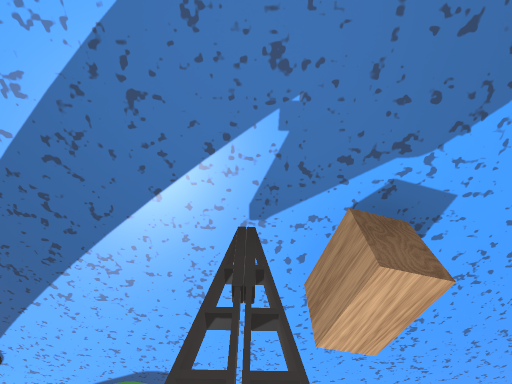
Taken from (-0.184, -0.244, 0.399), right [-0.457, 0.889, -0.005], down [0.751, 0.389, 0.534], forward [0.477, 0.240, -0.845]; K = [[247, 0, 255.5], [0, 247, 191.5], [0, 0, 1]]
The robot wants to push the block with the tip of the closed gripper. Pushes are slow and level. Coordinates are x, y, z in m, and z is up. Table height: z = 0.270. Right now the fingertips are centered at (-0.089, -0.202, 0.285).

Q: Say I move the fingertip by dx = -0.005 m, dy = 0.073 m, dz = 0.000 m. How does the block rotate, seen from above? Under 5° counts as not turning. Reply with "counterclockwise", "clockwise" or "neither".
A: neither

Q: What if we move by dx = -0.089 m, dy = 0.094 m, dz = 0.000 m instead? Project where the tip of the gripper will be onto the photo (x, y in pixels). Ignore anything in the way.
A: (478, 185)

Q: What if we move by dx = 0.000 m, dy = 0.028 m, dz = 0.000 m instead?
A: (286, 250)
